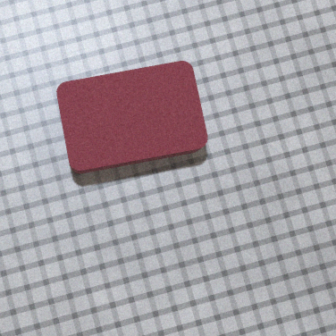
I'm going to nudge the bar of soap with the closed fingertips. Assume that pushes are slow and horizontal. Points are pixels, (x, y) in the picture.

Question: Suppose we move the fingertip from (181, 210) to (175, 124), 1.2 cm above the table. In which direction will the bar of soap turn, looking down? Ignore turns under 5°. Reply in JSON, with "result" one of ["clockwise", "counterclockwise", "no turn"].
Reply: {"result": "counterclockwise"}
